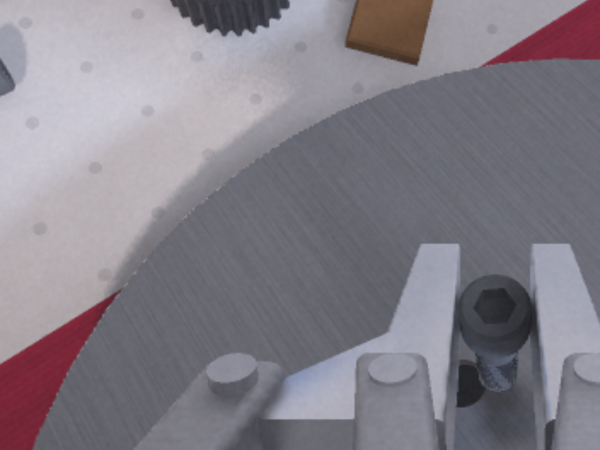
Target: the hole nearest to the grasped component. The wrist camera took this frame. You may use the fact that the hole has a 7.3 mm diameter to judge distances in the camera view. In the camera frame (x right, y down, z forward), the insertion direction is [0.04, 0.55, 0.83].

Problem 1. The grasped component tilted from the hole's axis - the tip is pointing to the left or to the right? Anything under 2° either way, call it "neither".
neither
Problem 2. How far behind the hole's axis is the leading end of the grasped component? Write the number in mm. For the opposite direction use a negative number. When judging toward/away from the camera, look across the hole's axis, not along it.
0.5
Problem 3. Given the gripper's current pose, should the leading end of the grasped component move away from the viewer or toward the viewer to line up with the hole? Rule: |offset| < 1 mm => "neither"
neither
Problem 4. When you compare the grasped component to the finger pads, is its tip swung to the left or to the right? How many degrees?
right, 1.0°
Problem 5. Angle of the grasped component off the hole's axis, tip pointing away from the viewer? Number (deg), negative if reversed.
0.4
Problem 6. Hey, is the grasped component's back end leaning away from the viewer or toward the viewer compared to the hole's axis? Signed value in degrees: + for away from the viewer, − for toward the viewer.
-0.4
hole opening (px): (461, 383)
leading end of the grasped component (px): (497, 372)
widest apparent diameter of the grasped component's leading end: 39 px
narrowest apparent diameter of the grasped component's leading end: 37 px
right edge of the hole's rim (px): (486, 378)
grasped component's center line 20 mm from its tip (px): (495, 318)
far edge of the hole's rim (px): (458, 359)
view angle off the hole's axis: 19.9°
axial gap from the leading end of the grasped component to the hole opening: 0.2 mm
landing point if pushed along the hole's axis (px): (497, 373)
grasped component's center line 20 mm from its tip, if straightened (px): (491, 318)
